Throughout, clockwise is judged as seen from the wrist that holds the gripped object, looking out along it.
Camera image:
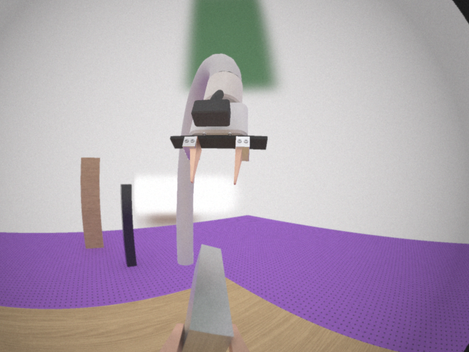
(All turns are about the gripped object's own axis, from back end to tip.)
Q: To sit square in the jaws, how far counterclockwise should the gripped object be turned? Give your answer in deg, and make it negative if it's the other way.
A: 15
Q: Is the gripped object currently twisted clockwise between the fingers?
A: yes
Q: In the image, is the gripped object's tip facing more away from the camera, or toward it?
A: away
